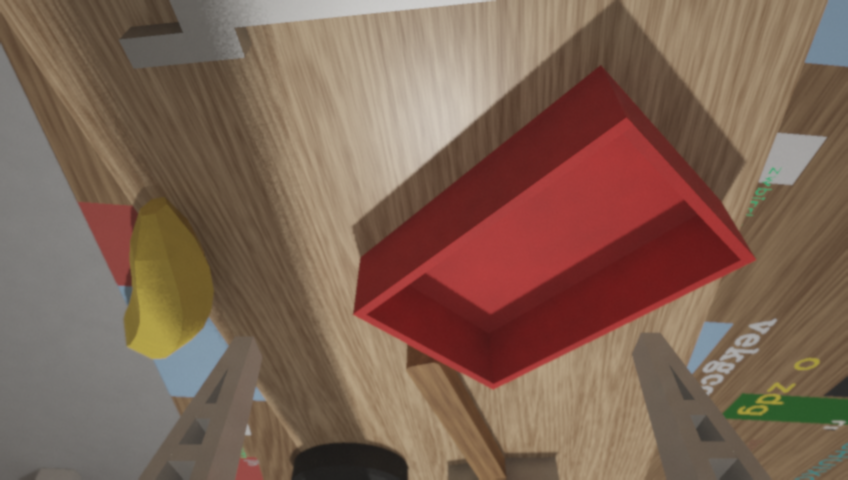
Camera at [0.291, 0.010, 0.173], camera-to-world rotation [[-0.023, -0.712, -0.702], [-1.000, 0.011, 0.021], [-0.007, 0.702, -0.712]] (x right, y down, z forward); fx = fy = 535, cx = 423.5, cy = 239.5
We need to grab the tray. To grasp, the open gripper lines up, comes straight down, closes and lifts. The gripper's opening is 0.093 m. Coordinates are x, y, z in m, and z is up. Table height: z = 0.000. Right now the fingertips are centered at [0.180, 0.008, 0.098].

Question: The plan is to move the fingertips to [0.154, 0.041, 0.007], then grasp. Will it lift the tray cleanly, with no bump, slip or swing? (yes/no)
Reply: no

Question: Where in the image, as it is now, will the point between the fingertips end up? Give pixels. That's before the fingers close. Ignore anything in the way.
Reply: [357, 193]

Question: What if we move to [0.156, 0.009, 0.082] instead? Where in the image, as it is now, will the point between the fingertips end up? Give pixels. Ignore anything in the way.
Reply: [439, 346]

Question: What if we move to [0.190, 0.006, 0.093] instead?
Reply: [450, 303]
